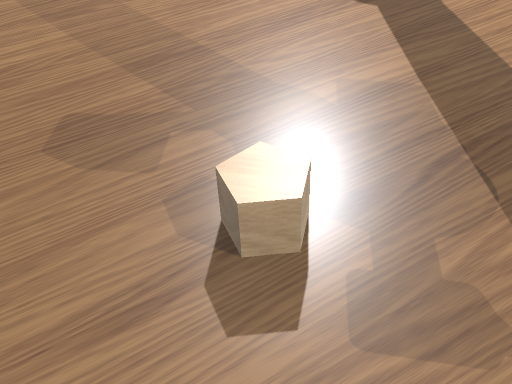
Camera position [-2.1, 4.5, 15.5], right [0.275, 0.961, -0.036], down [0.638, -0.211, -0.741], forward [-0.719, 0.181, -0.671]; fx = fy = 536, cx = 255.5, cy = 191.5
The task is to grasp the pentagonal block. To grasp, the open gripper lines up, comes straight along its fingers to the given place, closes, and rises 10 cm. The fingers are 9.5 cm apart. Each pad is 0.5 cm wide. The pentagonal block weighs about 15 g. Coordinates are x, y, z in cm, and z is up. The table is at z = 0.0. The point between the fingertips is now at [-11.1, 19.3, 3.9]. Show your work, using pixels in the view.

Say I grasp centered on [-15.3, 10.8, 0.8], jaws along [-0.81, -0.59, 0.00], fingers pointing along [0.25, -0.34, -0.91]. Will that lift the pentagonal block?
Open fingertips: [237, 175] and [452, 280]
Their height above the table: 0.8 cm
Way in: clear.
The fingers overlap it by 2.0 cm from their tips.
They only catch its edge, so the first finger pushes it aside.
Answer: No
